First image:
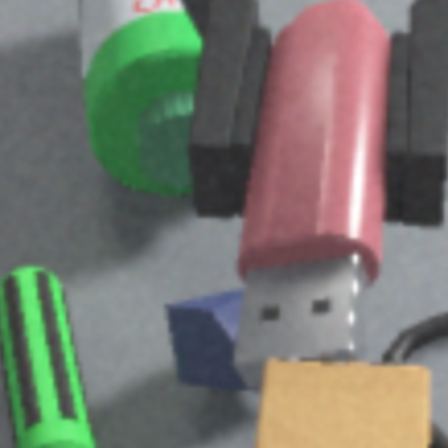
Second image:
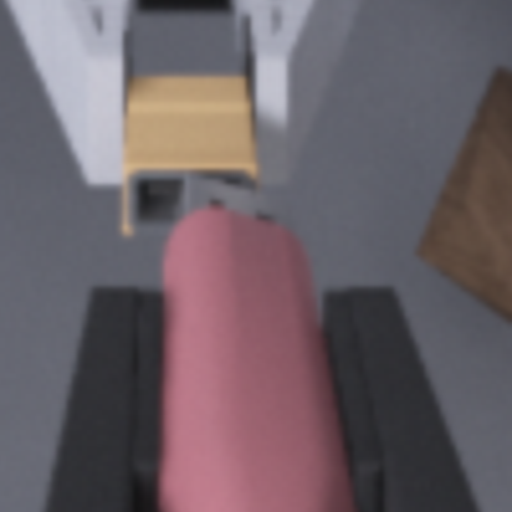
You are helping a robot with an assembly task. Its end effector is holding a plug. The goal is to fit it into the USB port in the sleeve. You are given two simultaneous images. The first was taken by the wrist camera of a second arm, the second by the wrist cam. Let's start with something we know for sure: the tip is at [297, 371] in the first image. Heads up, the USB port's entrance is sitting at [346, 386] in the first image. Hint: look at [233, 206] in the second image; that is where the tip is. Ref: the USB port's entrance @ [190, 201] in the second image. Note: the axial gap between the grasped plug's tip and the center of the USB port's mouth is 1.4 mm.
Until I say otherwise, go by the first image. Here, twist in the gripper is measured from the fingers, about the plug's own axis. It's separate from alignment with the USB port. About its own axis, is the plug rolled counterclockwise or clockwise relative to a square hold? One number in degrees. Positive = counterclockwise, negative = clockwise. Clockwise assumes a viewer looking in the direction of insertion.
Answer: -17
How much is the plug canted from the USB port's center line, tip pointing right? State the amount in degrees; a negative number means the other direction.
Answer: 0
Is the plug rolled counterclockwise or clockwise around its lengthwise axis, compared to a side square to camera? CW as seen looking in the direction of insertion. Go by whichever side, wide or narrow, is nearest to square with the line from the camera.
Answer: Clockwise
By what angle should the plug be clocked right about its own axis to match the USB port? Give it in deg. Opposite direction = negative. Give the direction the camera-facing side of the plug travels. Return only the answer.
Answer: +17
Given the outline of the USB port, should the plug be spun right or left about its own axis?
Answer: Right
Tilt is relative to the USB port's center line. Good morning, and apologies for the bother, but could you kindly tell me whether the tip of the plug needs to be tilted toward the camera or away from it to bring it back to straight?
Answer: Toward
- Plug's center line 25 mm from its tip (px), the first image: [317, 181]
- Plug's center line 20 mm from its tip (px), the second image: [241, 308]
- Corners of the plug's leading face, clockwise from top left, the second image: [187, 170], [290, 202], [279, 242], [175, 210]
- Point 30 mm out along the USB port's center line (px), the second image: [194, 383]
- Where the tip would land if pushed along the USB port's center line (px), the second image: [232, 199]
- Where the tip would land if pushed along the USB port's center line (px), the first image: [296, 382]
